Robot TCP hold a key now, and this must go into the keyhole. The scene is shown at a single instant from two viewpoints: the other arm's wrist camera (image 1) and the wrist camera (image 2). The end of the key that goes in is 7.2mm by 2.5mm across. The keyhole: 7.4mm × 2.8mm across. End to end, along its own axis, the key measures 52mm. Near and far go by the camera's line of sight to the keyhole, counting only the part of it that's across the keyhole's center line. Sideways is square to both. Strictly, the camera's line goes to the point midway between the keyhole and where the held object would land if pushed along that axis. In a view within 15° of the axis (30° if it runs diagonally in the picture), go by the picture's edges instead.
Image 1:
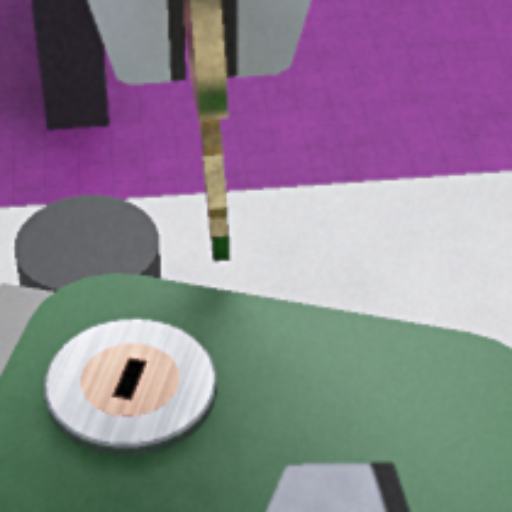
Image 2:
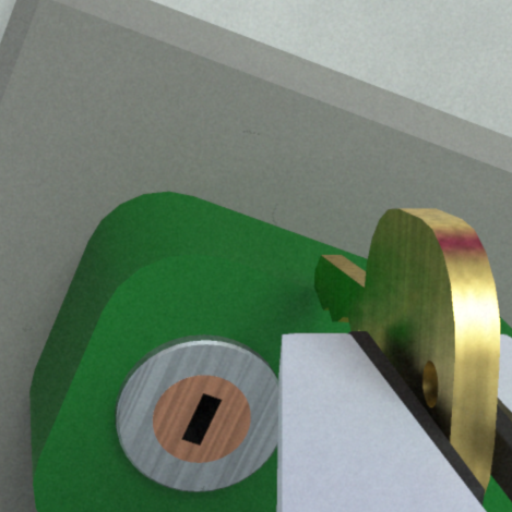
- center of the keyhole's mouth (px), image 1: [130, 378]
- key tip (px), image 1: [221, 257]
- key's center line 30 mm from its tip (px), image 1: [204, 64]
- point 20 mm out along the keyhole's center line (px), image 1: [120, 268]
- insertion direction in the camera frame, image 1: [0.02, 0.71, 0.71]
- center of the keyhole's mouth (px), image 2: [201, 419]
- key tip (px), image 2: [324, 278]
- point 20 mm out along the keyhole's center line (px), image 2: [229, 502]
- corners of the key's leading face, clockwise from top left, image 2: [314, 270], [334, 270], [334, 287], [314, 286]
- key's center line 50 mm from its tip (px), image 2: [465, 395]
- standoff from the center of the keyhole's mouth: 1.4 mm
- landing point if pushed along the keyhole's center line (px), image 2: [321, 274]
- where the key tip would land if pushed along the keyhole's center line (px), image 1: [221, 264]
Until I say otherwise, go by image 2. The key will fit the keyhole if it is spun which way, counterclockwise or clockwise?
clockwise
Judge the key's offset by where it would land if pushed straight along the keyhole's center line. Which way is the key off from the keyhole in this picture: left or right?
right
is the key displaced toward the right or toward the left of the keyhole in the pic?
toward the right
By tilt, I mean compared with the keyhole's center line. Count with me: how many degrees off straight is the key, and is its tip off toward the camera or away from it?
10 degrees, away from the camera.
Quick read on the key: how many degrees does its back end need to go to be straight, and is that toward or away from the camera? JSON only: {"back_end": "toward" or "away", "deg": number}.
{"back_end": "away", "deg": 10}
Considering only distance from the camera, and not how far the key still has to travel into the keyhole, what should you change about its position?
Move it farther from the camera
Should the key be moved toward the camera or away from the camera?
away from the camera
